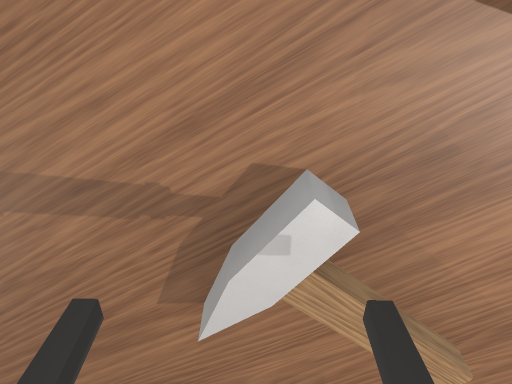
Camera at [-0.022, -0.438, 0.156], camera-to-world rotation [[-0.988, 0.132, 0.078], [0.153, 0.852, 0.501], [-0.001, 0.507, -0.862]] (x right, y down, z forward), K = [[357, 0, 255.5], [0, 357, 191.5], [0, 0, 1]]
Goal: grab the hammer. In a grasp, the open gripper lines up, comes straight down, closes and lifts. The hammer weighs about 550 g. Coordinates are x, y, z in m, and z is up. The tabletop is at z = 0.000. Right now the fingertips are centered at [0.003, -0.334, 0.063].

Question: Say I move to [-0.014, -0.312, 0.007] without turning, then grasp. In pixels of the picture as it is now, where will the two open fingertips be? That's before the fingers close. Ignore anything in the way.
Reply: [185, 252] and [369, 253]

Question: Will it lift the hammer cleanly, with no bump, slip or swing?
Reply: Yes.

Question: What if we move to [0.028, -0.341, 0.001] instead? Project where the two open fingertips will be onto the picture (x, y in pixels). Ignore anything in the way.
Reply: [94, 211] and [285, 212]

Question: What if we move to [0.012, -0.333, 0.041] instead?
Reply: [99, 273] and [329, 274]

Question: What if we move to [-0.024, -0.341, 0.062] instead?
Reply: [164, 285] and [437, 287]
